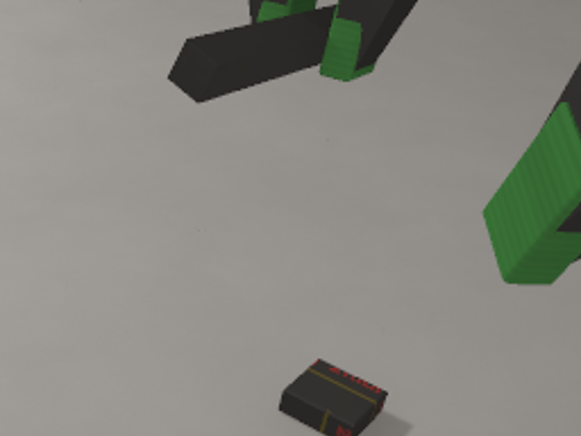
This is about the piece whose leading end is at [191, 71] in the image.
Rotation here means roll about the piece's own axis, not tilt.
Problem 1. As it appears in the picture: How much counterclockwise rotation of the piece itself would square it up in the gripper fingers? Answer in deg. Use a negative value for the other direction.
20
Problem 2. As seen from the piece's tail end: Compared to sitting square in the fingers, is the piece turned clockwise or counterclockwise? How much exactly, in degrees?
20° counterclockwise
